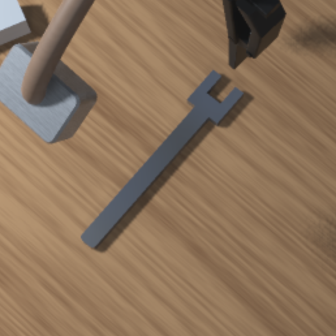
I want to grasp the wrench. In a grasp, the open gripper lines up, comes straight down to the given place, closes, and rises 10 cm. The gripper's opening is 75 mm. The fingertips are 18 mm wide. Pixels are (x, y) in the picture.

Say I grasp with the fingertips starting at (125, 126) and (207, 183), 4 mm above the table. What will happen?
It's held firmly, and lifts cleanly.
